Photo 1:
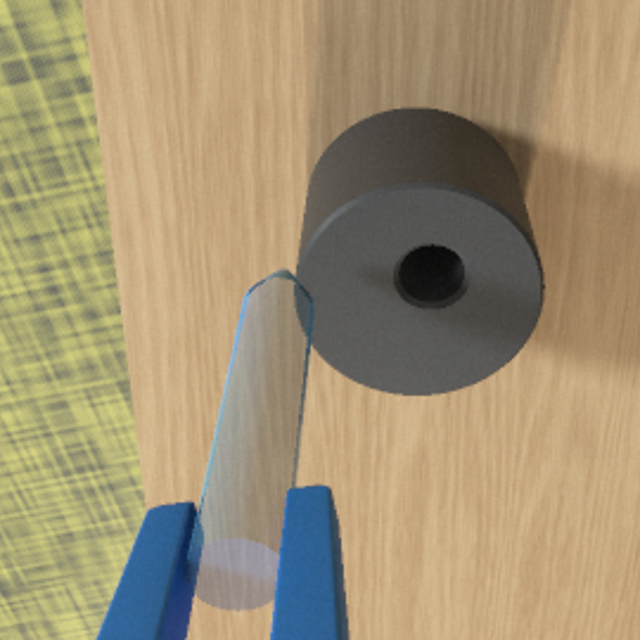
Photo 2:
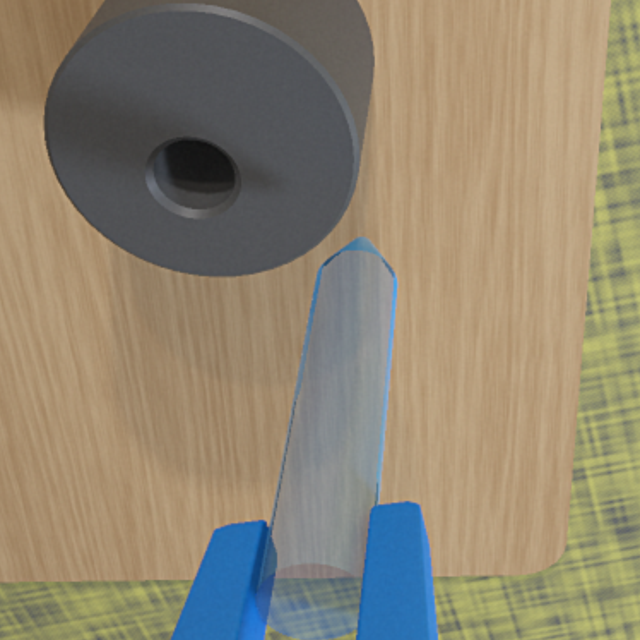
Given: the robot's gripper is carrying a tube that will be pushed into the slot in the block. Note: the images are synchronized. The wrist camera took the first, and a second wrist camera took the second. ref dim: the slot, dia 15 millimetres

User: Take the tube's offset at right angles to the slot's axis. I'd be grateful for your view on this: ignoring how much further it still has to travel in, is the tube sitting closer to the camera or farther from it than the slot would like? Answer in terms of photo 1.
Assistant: closer
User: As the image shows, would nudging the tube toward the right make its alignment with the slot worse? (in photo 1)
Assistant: No
